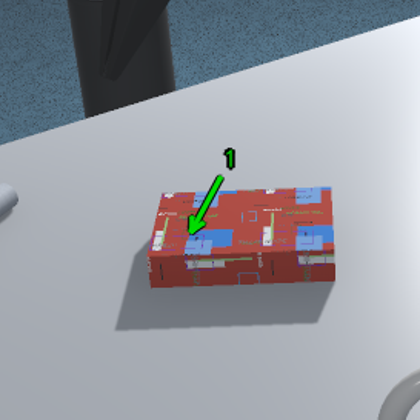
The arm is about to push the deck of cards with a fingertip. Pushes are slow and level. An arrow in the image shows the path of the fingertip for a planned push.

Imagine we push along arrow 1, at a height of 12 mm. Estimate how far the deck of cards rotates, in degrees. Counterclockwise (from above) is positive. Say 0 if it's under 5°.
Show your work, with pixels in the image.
The push goes from (220, 177) to (191, 231).
In the image, it goes mostly down.
The center of mass is at (244, 235).
The push's line passes left of the center of mass.
Pushing down, left of the center of mass, turns it counterclockwise.
Answer: 28
